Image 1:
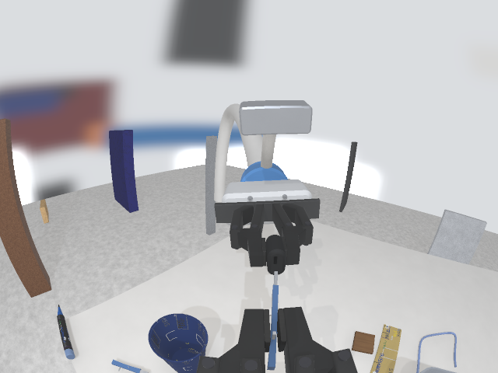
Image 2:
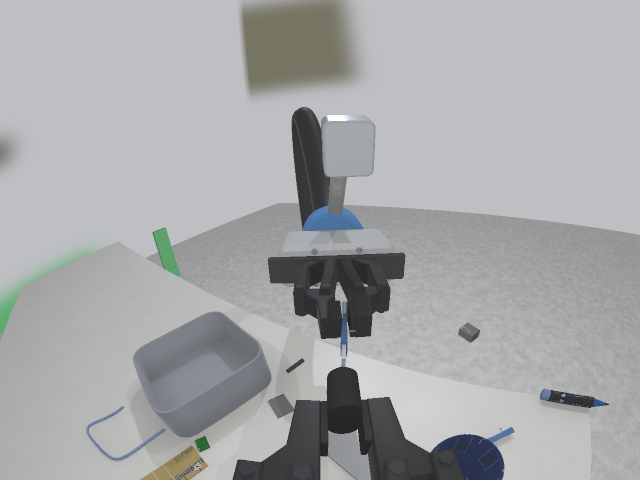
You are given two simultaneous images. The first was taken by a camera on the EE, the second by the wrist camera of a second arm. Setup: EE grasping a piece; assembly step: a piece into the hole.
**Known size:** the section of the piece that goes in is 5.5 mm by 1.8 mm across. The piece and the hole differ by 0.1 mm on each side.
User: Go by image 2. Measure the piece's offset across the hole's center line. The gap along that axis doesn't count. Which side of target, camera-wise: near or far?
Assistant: Far.
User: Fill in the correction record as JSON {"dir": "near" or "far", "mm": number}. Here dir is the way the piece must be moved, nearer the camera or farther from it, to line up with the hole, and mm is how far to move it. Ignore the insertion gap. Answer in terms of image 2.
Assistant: {"dir": "near", "mm": 3.2}
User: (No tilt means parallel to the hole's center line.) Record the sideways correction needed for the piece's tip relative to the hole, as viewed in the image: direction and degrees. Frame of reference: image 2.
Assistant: Right, 4.6°
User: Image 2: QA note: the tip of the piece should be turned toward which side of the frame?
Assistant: Right
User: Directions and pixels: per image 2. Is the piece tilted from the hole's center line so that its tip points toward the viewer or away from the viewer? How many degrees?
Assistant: toward, 9.9°
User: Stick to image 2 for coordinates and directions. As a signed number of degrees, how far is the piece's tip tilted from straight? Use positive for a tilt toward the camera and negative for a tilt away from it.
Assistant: +9.9°
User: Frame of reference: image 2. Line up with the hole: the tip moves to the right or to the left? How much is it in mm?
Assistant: left, 0.1 mm
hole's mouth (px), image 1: x=275, y=260
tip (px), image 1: x=275, y=273
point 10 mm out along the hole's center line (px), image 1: x=277, y=271
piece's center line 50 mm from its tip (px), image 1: x=271, y=360
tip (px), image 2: x=343, y=363
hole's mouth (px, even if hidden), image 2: x=344, y=374
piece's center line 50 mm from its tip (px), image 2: x=345, y=310
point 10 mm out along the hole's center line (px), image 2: x=342, y=356
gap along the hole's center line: 8.5 mm
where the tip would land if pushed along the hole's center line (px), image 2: x=344, y=379
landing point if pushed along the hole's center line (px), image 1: x=274, y=264
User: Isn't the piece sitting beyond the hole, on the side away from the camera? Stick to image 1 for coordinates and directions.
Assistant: Yes
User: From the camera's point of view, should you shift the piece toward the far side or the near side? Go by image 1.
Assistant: The near side
